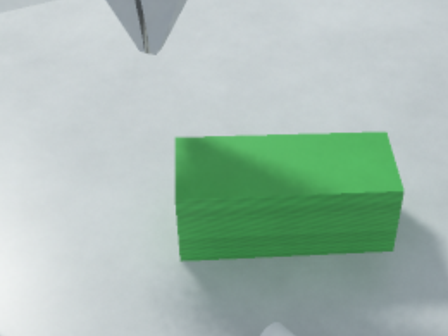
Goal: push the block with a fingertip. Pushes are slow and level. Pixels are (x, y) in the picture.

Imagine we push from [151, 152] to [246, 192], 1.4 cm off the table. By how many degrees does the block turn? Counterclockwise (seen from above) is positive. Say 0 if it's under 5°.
18
